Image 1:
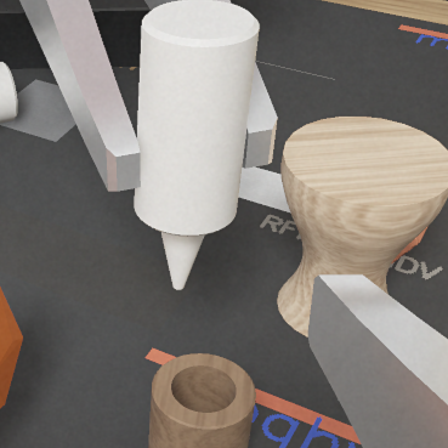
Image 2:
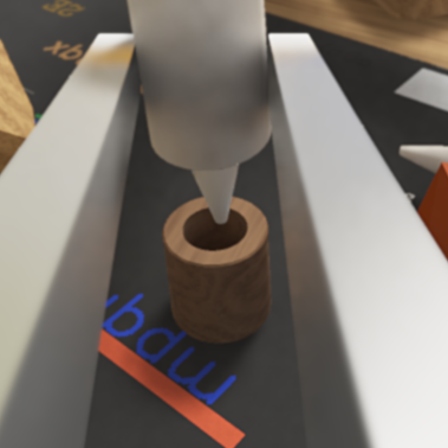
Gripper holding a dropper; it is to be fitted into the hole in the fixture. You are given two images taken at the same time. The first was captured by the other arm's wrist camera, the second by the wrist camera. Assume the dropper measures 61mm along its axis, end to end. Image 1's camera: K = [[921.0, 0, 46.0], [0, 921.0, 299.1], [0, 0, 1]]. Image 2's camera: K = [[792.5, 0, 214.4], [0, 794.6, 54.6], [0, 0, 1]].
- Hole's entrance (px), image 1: [203, 388]
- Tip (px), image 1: [178, 286]
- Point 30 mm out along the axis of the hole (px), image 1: [214, 284]
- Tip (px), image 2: [221, 219]
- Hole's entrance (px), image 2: [215, 228]
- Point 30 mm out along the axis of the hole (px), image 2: [205, 110]
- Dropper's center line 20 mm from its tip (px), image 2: [211, 134]
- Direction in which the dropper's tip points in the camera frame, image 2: [0.09, 0.85, 0.52]
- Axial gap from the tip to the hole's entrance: 16.3 mm
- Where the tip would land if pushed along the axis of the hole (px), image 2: [226, 283]
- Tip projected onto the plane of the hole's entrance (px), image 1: [174, 339]
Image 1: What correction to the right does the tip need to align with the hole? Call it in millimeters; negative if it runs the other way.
7.4
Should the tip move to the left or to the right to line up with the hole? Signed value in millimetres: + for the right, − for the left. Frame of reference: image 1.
7.4
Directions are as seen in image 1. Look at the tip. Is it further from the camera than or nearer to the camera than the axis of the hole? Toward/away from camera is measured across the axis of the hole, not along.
Further
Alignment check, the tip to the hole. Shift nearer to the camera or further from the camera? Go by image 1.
Nearer
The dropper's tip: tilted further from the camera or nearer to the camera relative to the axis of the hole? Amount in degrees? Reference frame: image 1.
3° nearer
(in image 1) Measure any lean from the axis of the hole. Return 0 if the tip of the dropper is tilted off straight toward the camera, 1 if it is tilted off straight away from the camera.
0
